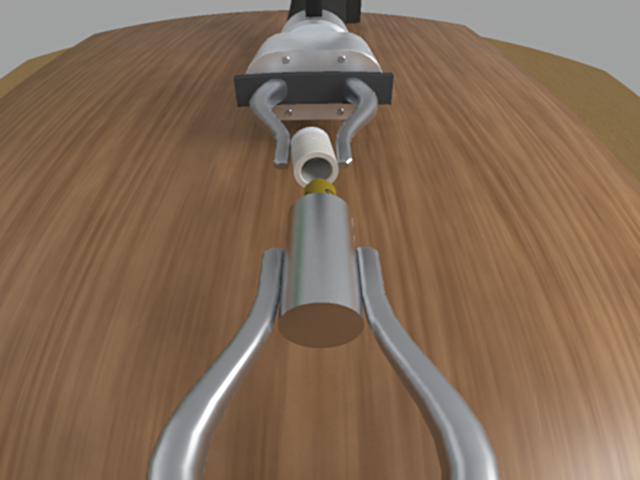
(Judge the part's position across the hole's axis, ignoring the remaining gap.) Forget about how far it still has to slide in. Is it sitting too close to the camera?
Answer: No

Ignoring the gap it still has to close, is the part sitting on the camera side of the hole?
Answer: No

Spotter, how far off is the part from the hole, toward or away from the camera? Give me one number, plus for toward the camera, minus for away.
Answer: -3 mm

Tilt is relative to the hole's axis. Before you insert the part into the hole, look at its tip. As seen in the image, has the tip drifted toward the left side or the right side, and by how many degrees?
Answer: The right side, 7.0 degrees
